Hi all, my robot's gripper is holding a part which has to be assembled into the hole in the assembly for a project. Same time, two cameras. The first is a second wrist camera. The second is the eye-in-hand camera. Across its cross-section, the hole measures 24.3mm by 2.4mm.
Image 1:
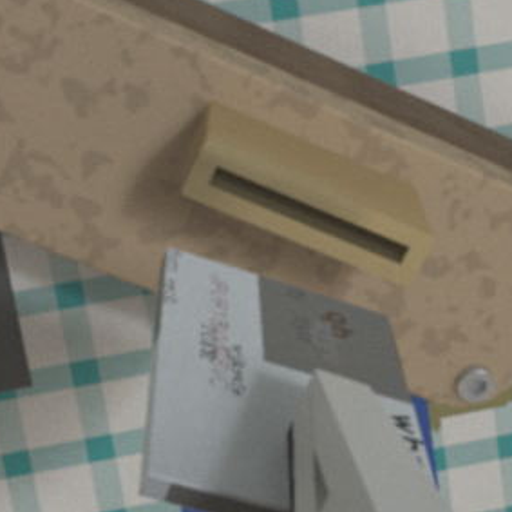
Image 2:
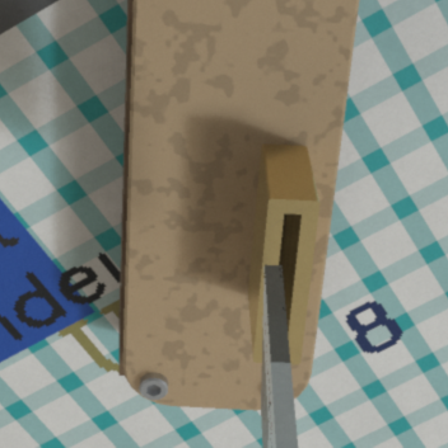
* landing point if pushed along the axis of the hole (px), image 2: (263, 266)
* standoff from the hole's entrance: 13.2 mm
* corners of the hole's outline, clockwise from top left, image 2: (284, 213), (301, 214), (286, 352), (269, 351)
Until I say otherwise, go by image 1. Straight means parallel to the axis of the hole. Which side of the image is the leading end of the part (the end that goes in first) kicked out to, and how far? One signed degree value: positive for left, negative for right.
2°
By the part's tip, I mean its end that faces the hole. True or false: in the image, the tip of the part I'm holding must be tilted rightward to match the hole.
True
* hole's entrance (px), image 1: (310, 216)
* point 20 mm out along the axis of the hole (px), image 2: (301, 401)
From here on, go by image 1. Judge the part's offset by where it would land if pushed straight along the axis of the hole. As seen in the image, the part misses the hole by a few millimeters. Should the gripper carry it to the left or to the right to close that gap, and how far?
To the right, 4.3 mm
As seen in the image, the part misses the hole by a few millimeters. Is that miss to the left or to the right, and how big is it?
To the left, 4.3 mm
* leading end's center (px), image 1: (276, 289)
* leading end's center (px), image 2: (270, 337)
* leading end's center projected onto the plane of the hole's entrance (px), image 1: (273, 231)
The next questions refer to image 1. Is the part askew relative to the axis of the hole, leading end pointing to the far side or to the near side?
near side
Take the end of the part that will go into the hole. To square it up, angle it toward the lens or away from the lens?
Away from the lens
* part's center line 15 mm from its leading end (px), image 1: (285, 381)
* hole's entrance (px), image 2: (285, 285)
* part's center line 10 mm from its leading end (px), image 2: (275, 406)
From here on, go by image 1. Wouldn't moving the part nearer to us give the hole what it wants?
Yes
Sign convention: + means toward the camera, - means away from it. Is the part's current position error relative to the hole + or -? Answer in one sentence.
The error is -.
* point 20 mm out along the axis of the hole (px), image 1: (321, 307)
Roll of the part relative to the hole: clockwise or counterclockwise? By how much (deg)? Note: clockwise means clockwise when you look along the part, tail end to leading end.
counterclockwise, 4°
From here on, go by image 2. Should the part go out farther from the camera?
Yes
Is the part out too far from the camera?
No
